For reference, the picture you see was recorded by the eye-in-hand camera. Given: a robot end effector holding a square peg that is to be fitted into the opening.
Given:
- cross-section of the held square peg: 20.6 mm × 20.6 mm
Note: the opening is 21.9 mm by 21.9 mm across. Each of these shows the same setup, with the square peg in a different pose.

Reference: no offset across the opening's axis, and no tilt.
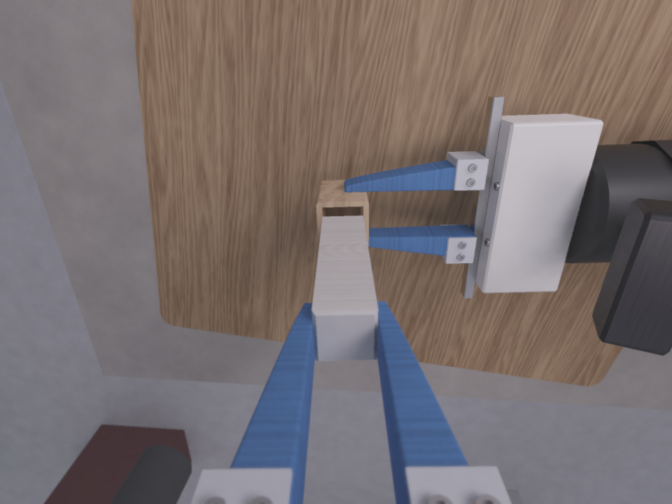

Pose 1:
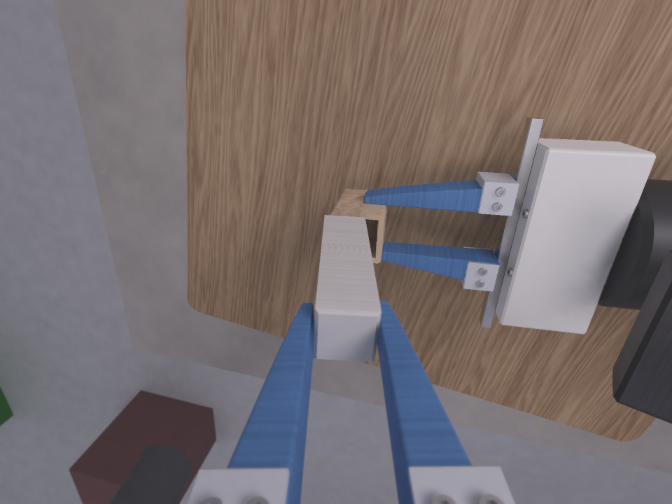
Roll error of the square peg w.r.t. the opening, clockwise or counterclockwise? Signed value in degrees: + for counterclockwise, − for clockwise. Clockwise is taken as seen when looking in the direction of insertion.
-2

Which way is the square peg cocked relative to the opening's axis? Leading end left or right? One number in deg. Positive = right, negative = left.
-9
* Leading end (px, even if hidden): (343, 233)
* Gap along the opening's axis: 5 mm

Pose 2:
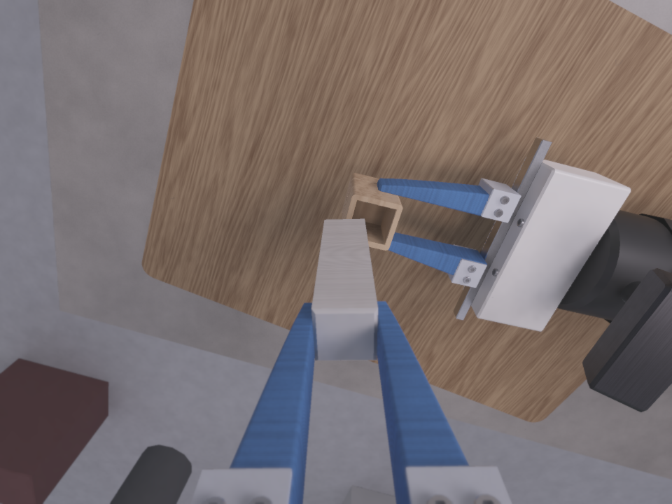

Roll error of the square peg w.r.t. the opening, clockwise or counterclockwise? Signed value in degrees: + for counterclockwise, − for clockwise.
15

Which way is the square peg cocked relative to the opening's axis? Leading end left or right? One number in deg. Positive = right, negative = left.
-1

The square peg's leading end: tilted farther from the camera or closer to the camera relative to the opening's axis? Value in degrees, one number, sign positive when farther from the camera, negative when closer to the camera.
2
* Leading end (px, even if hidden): (344, 236)
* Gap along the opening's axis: 12 mm

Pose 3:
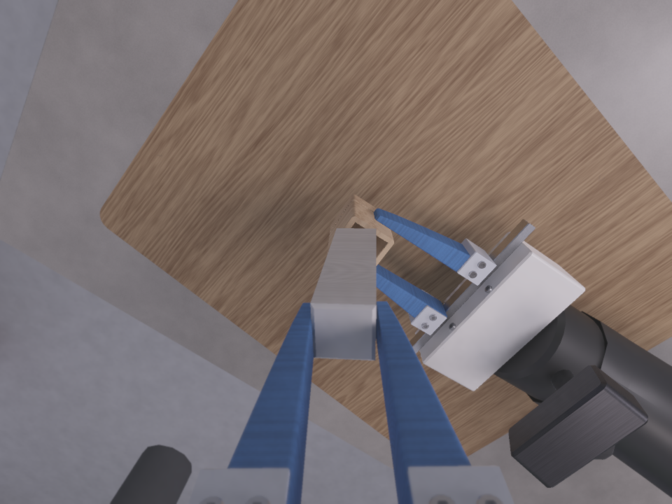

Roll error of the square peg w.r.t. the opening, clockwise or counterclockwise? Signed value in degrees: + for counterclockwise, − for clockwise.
35

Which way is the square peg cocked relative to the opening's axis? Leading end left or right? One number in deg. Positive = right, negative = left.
4

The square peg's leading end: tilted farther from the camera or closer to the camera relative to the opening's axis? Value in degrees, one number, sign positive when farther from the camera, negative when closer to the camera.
5
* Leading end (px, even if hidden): (356, 246)
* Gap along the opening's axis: 11 mm

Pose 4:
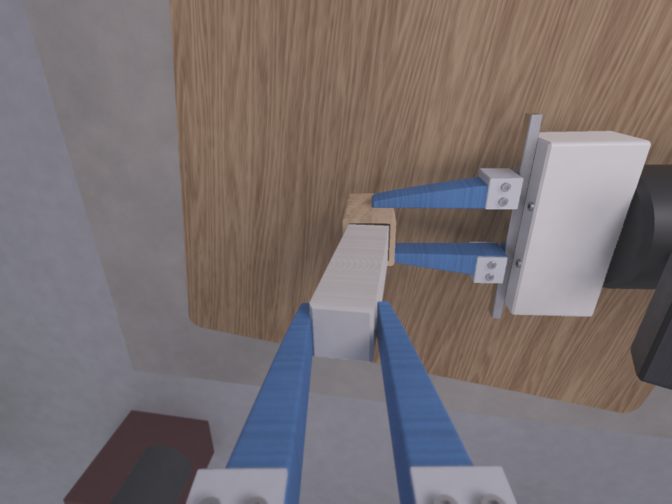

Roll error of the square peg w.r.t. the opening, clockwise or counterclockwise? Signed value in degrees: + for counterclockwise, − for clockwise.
0

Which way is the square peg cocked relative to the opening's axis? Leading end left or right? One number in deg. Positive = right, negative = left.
5

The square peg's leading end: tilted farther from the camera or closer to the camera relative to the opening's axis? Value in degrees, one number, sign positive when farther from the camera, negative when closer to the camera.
4
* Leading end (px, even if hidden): (368, 242)
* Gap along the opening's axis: 6 mm

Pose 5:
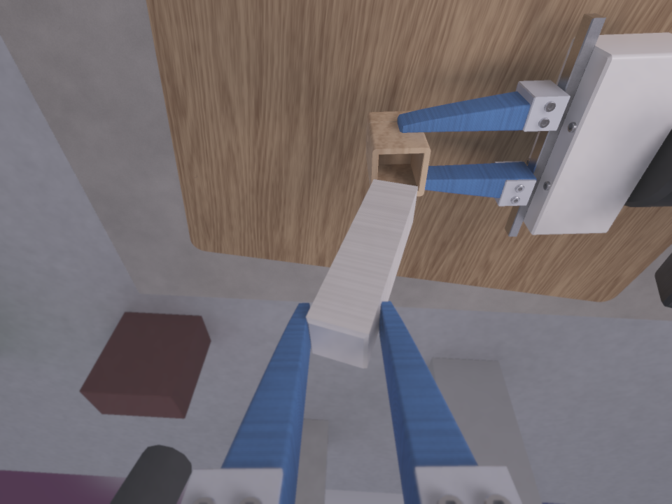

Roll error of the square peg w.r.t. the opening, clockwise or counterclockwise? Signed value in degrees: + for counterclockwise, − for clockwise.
0

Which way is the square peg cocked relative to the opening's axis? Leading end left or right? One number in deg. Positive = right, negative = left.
19
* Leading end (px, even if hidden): (394, 199)
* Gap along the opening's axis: 18 mm

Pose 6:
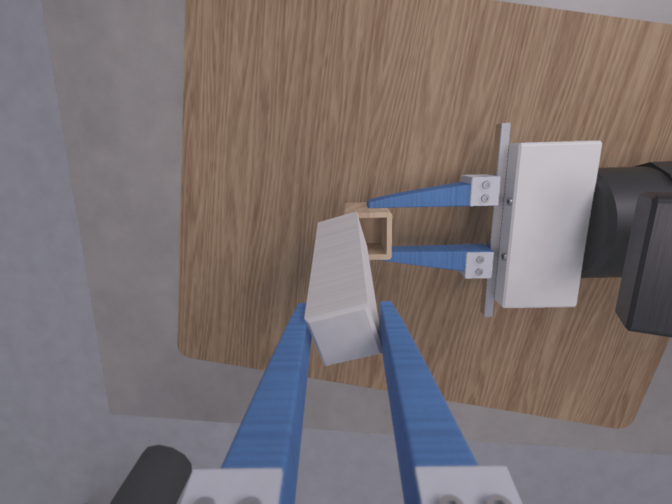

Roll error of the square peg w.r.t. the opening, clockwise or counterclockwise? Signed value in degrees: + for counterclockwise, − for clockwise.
15

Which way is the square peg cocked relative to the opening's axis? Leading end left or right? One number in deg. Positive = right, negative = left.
-1

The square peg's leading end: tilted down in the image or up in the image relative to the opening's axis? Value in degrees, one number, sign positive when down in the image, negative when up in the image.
-11
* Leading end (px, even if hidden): (342, 233)

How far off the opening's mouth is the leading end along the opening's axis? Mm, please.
Unclear from nearly end-on: probably 18 to 40 mm. A side view would settle it.
